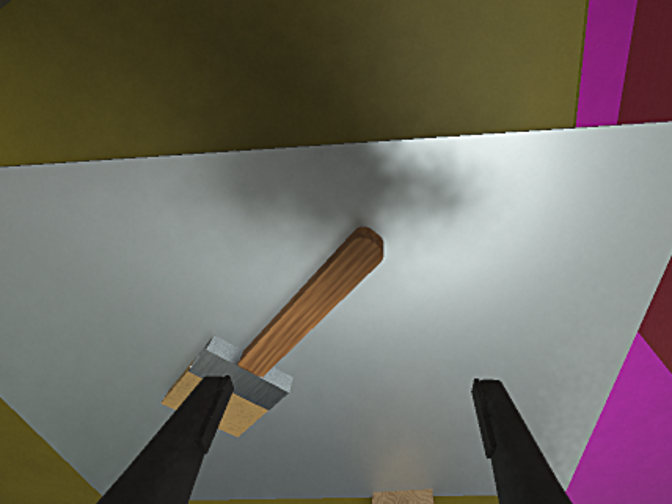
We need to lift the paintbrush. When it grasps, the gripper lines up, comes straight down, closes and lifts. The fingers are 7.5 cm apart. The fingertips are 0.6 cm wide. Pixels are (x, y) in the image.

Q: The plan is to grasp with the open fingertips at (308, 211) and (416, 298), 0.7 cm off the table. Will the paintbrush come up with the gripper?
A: Yes.
